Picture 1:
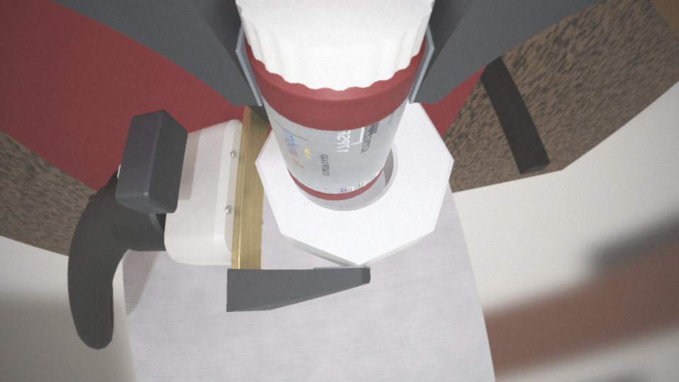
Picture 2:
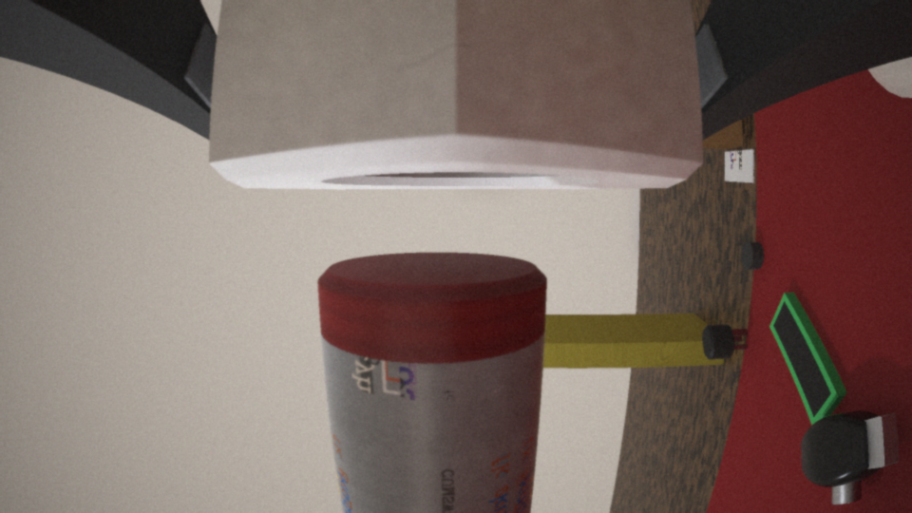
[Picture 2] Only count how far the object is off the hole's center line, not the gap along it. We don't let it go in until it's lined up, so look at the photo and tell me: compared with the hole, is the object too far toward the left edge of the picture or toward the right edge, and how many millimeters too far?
Toward the left edge, 5.2 mm
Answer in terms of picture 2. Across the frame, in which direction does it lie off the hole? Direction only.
left
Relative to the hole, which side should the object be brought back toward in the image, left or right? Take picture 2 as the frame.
Right
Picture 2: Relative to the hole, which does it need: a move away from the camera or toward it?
away
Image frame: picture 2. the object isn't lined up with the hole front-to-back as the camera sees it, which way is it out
forward, toward the camera
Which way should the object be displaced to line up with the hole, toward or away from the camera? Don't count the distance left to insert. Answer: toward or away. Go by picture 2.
away
